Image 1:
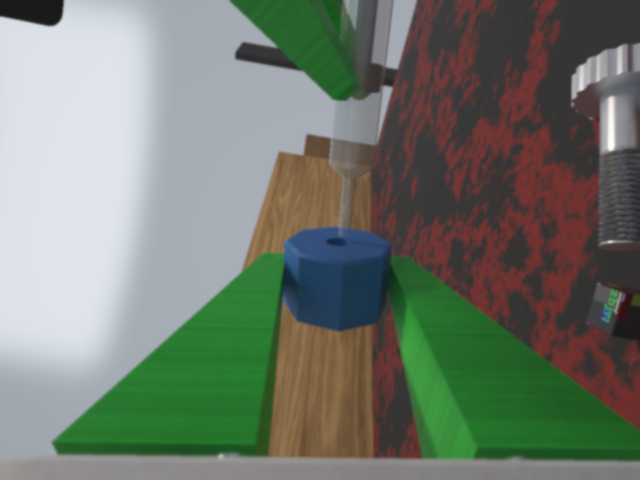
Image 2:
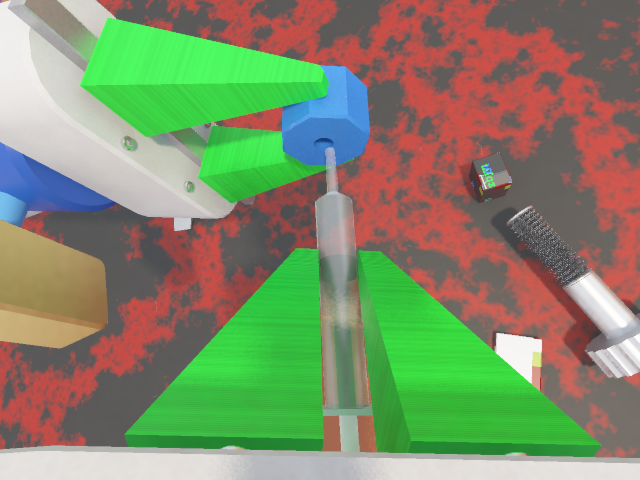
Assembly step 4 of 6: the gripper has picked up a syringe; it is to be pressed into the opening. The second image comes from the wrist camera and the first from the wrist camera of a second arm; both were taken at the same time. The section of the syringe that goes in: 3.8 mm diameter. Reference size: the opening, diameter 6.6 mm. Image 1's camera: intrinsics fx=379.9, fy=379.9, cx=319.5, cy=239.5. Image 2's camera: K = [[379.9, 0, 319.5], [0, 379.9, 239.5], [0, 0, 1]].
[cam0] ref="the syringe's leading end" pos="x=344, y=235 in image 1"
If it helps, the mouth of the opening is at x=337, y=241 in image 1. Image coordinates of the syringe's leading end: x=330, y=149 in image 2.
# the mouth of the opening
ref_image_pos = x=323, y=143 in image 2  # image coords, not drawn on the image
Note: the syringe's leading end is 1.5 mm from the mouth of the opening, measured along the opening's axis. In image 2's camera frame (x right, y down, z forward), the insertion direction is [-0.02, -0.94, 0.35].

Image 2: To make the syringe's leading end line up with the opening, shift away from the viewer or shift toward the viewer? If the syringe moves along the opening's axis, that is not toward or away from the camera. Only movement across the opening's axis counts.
toward
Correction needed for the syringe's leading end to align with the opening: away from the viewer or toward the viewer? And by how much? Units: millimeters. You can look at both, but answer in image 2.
1 mm toward
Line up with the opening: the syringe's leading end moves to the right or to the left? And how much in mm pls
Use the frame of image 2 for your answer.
2 mm left
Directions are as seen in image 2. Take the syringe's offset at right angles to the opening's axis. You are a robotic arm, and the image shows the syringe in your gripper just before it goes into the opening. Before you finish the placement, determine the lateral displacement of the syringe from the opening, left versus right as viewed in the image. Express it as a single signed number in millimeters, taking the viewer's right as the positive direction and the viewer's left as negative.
+2 mm
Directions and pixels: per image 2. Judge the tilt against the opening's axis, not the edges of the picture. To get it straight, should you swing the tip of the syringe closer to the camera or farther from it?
farther
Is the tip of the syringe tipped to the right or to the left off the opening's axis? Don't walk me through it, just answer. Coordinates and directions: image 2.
left
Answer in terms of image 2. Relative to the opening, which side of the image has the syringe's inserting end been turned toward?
Left
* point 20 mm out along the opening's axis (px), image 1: x=342, y=170
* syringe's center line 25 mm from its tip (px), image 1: x=353, y=144
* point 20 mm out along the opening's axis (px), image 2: x=325, y=197
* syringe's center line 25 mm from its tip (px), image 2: x=334, y=218
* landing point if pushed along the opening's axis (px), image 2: x=329, y=145
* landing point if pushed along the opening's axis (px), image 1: x=343, y=240
